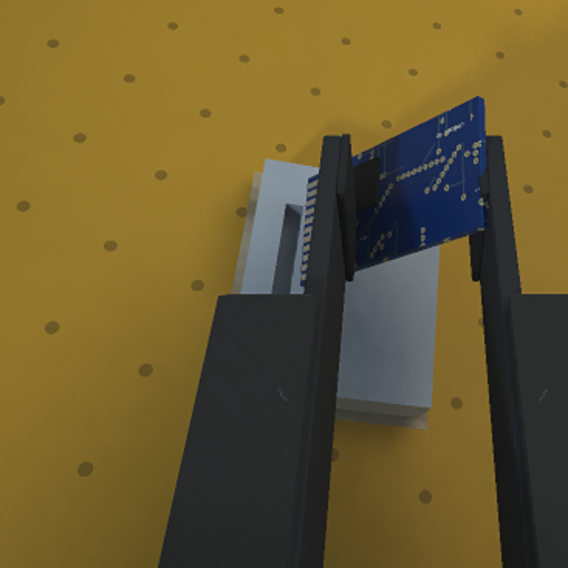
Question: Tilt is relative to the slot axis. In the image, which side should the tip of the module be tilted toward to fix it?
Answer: Right

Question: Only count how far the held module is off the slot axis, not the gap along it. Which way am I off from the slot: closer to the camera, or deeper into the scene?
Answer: Deeper into the scene.

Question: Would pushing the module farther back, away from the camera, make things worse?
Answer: Yes

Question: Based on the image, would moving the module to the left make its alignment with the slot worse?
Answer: No

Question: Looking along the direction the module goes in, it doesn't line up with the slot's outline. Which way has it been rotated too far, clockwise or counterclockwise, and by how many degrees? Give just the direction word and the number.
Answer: counterclockwise 5

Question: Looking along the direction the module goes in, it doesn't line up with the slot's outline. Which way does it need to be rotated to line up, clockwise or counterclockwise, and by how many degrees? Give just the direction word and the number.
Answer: clockwise 5

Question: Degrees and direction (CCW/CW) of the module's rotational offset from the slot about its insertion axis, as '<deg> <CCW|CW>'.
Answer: 5 CCW
